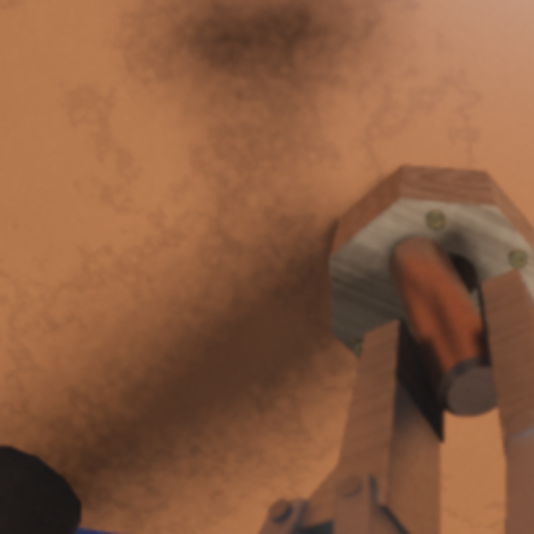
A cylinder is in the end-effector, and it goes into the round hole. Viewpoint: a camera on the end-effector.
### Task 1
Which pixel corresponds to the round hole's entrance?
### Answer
(448, 279)

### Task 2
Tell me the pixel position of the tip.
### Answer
(416, 261)

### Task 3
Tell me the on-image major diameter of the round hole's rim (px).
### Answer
59 px

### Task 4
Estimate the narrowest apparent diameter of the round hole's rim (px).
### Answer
51 px

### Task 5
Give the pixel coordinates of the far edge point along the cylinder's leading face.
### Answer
(417, 281)

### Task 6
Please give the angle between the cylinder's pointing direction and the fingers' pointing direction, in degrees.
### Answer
13.5°

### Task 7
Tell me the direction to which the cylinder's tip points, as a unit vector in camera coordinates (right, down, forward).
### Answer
[-0.18, -0.52, 0.83]

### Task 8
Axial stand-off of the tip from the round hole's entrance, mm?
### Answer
2 mm

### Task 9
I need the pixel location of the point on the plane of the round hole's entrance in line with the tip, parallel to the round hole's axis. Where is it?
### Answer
(416, 258)

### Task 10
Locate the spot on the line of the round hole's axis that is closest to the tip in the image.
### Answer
(448, 281)

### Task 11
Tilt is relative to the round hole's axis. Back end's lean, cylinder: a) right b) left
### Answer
a

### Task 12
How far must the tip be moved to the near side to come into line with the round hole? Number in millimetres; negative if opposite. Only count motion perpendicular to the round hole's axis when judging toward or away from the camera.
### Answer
-7
